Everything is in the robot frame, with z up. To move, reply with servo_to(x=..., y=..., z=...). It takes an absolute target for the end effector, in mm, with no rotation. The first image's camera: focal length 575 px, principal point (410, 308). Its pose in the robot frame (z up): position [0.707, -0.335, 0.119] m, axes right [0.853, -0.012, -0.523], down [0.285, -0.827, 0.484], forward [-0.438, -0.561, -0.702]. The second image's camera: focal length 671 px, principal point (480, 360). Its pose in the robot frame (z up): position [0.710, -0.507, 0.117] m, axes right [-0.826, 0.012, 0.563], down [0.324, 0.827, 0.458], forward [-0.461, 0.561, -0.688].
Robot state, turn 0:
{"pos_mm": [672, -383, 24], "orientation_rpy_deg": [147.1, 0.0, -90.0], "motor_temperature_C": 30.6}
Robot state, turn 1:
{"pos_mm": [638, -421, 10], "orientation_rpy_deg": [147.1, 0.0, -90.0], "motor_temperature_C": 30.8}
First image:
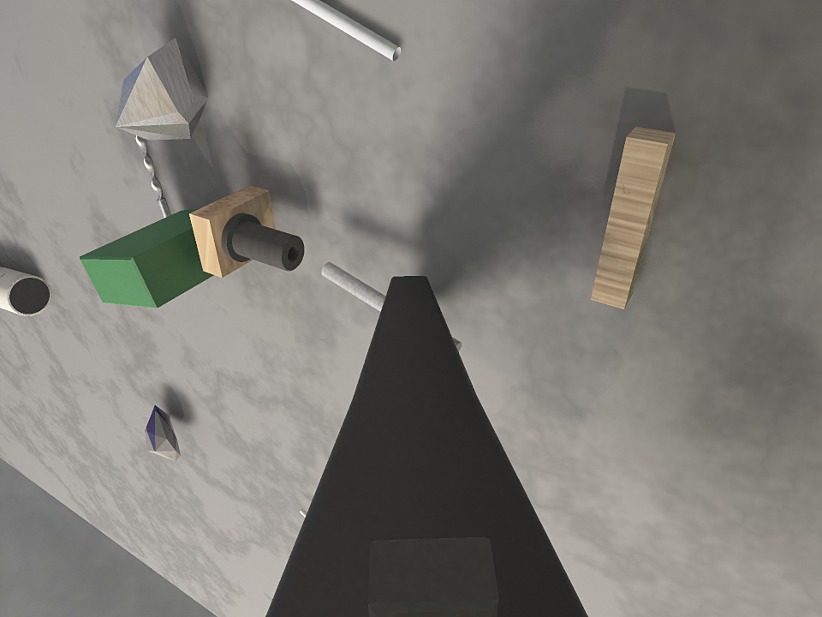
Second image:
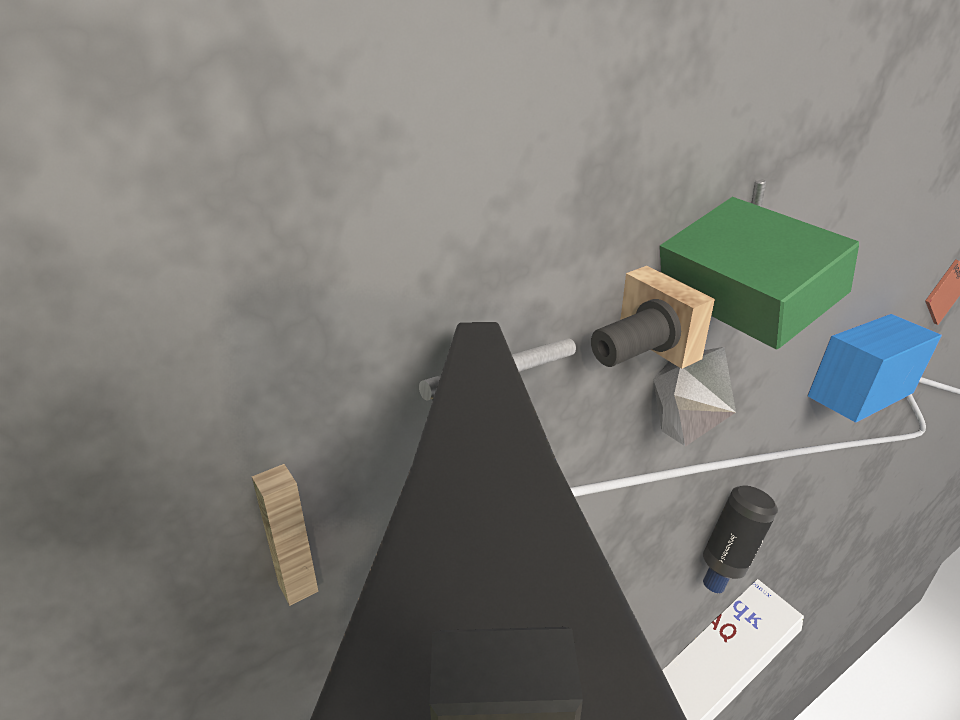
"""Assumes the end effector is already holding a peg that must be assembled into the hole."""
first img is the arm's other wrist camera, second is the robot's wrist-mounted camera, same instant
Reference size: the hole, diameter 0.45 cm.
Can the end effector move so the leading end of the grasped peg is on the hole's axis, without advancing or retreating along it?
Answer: servo_to(x=638, y=-418, z=12)

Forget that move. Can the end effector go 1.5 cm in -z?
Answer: servo_to(x=638, y=-421, z=-5)
